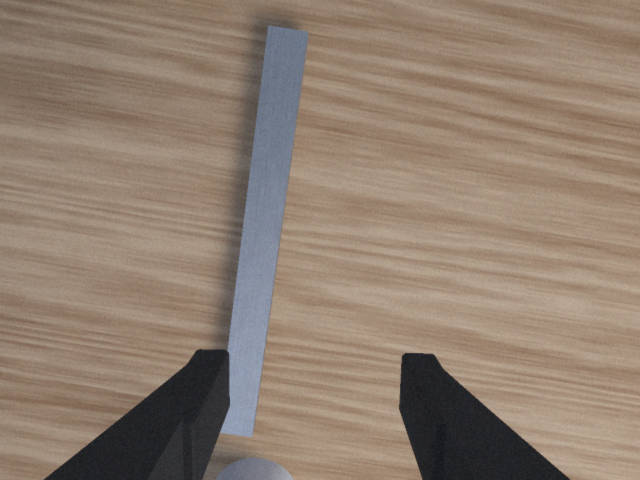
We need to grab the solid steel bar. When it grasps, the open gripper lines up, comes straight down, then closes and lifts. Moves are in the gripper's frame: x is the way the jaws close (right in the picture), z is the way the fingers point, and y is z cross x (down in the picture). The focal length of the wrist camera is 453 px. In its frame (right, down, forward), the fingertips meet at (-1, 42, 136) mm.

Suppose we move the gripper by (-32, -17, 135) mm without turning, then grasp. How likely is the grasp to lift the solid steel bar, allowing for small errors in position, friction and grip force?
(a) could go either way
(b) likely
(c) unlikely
a
